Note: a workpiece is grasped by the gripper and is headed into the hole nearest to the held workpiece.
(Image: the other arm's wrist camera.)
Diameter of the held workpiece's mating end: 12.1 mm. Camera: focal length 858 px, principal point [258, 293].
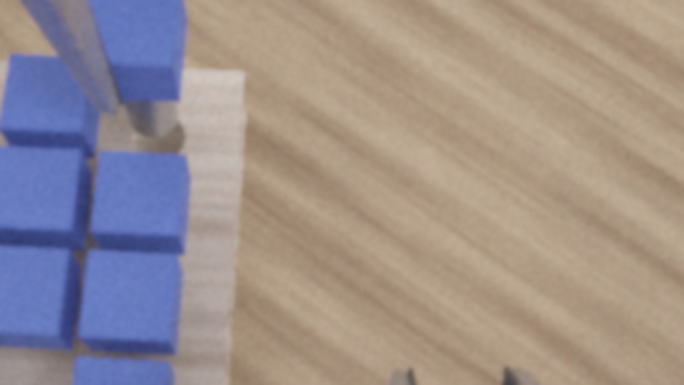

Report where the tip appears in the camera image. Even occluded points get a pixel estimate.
[153, 116]

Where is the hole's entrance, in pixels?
[159, 136]

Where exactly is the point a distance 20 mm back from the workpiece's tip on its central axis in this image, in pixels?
[141, 70]

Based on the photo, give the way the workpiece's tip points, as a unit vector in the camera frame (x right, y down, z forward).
[0.01, 0.28, 0.96]

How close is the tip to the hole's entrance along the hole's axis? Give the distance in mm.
10.6 mm

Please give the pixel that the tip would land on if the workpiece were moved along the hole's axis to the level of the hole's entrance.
[159, 136]

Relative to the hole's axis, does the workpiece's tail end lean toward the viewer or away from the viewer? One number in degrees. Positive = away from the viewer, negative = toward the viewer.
0

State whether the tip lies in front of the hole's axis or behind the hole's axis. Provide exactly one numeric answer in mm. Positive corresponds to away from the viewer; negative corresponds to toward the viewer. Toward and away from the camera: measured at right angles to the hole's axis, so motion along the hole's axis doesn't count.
0.0
